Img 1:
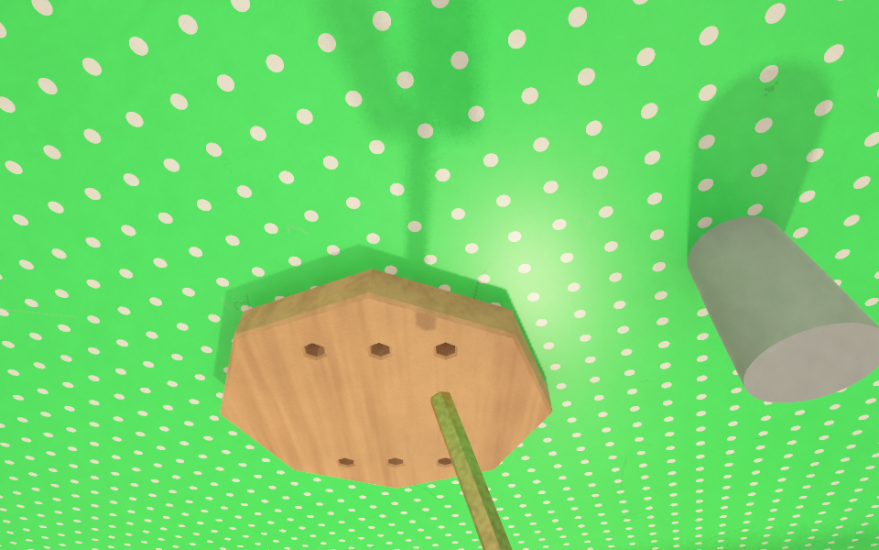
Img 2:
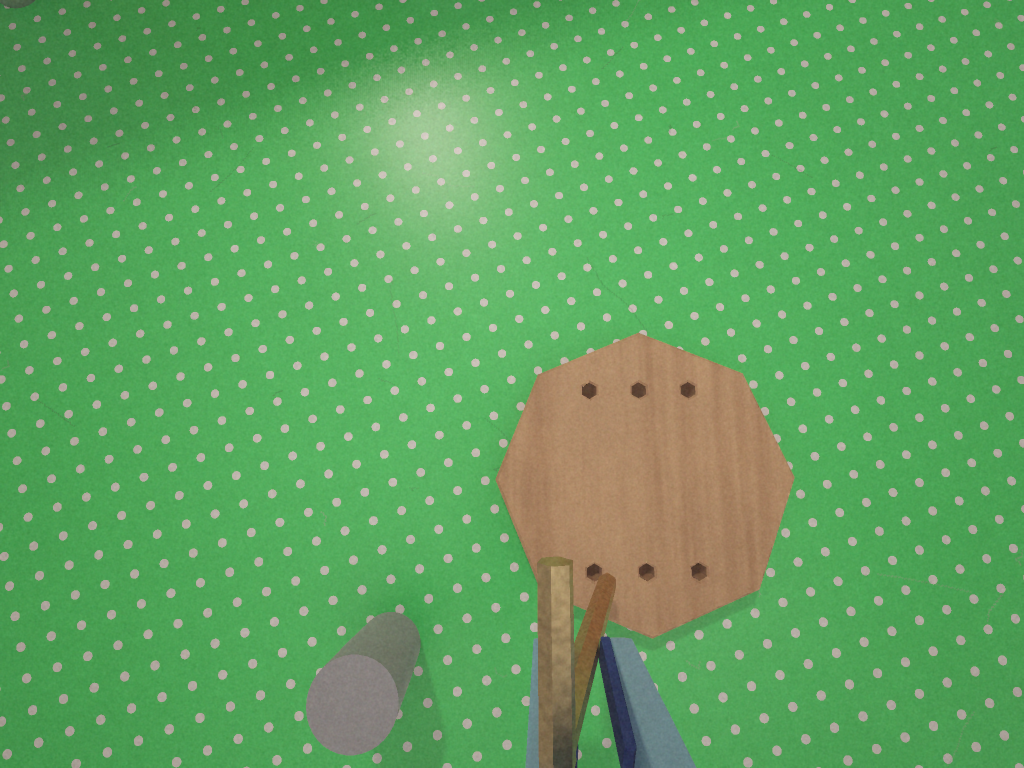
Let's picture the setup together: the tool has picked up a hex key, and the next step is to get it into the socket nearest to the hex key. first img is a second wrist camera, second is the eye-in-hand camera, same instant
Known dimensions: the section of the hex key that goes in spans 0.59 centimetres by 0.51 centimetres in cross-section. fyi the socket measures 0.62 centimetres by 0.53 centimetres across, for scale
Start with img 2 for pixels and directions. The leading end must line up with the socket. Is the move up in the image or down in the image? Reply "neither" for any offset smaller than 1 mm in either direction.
down
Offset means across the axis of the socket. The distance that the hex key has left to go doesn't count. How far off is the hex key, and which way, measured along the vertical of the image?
1.4 mm toward the top
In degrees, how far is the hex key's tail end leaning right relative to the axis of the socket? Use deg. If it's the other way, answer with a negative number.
-18
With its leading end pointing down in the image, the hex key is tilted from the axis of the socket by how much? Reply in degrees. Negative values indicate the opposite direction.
-1
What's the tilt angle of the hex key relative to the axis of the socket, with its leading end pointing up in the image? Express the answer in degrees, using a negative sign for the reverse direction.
1
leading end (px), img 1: (439, 397)
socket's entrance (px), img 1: (445, 351)
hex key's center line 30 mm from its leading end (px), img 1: (482, 508)
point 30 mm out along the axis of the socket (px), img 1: (446, 452)
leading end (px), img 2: (607, 581)
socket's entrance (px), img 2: (594, 573)
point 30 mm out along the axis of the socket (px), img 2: (614, 605)
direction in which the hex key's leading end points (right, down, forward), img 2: [0.30, 0.11, 0.95]
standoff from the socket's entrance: 14.0 mm
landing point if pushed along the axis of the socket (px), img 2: (599, 568)
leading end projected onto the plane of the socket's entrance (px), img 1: (439, 354)
